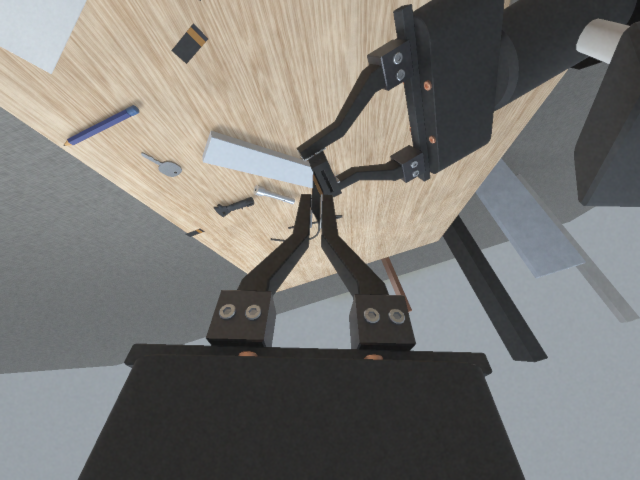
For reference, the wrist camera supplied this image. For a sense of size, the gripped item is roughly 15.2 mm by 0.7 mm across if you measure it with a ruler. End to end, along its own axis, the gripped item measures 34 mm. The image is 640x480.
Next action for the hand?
Tilt the gripped item's rear end 12° right, pivoting on its tip. Move the gripped item 5.0 mm right and 4.1 mm away from the camera. Then guide it straight in.

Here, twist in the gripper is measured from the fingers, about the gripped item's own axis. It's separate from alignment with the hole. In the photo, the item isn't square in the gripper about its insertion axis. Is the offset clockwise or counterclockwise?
Counterclockwise

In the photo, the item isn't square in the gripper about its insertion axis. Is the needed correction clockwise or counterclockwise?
Clockwise

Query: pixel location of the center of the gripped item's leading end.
(318,181)

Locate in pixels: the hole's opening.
(327,181)

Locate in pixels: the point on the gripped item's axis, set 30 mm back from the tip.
(317,215)

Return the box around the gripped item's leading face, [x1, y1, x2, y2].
[312, 170, 323, 191]

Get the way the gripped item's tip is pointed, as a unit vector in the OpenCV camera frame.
[0.01, -0.74, 0.67]

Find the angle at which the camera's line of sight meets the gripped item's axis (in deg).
34°

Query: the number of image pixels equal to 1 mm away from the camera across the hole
1.4

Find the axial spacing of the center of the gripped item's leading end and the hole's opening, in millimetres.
2.4 mm

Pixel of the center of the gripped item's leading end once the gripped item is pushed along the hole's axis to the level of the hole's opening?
(317,179)

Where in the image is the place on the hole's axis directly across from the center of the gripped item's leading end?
(328,183)
